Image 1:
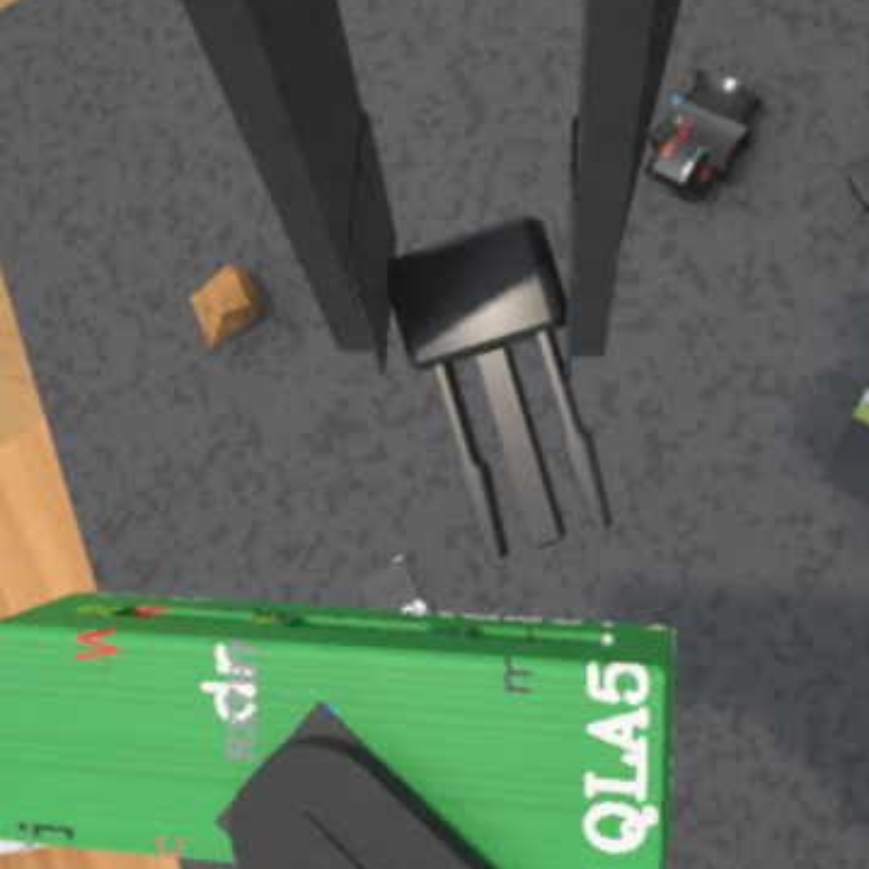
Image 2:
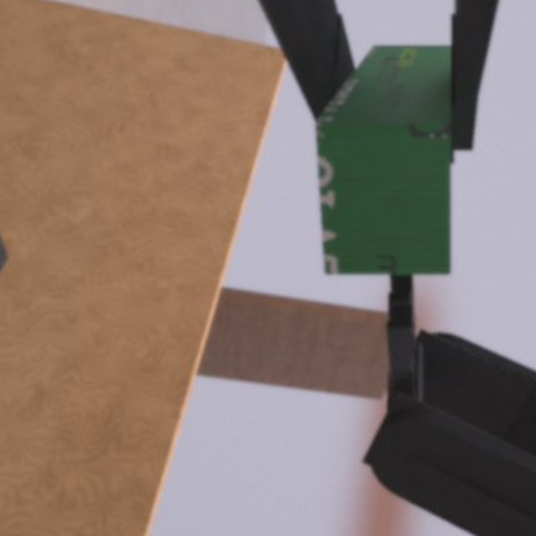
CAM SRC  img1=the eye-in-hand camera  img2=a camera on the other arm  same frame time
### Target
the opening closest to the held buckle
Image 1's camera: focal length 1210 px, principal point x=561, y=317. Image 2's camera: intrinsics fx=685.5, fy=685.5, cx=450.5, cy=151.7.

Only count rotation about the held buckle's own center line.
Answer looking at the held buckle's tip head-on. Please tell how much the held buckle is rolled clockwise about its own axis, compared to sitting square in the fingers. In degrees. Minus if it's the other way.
-11
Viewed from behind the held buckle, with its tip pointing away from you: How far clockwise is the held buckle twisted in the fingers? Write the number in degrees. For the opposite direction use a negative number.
11
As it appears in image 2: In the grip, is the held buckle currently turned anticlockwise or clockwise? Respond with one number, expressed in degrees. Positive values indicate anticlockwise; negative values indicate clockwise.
11
